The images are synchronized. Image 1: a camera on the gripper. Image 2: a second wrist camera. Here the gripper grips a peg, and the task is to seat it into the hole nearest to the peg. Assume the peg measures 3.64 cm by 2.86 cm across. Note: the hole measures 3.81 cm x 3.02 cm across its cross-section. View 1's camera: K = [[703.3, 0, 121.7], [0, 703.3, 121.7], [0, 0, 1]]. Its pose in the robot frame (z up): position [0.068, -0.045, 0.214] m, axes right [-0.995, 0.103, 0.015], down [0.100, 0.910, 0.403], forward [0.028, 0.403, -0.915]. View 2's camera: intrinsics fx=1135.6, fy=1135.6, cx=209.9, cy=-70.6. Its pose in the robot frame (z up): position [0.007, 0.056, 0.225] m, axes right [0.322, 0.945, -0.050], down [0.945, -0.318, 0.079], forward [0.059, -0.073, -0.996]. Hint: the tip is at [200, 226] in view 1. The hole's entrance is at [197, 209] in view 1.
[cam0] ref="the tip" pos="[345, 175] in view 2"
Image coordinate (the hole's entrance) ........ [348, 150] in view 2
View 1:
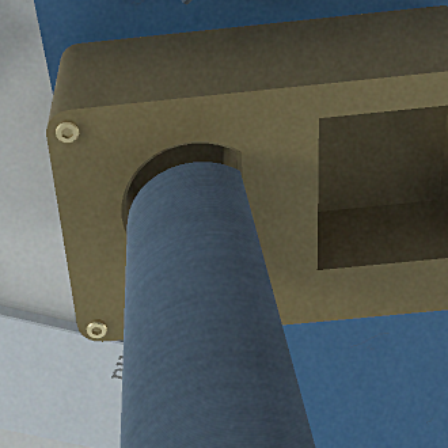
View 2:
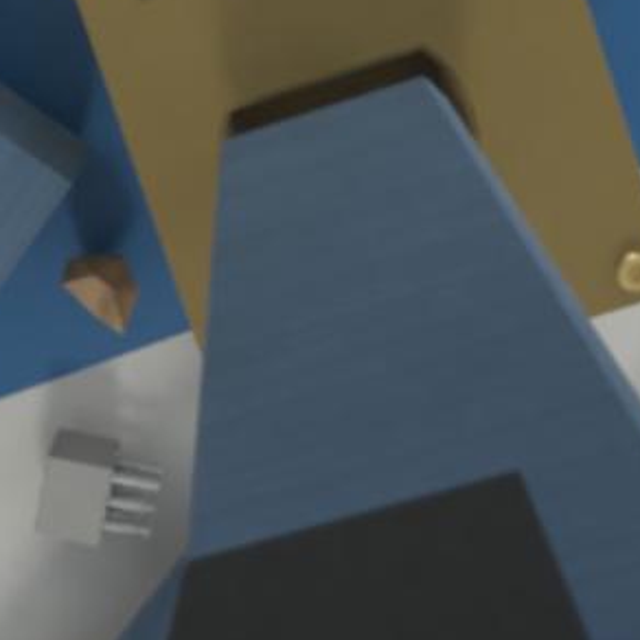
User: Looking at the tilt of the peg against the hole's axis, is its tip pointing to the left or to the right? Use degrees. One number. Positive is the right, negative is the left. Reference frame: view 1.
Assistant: 2

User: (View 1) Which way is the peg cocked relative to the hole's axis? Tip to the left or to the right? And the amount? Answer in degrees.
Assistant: Right, 2°

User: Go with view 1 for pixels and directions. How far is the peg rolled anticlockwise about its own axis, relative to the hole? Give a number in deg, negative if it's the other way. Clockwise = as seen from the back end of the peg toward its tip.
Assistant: 0

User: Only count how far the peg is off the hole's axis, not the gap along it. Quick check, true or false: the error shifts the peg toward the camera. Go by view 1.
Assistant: True
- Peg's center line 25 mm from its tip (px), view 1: [209, 289]
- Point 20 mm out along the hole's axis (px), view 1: [206, 253]
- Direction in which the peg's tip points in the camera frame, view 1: [0.02, -0.41, 0.91]
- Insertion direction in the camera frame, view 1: [-0.02, -0.40, 0.91]
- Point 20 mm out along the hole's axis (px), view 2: [358, 190]
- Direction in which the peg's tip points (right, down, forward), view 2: [0.04, -0.12, 0.99]
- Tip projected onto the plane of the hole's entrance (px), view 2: [340, 155]
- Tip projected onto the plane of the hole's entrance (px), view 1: [195, 205]
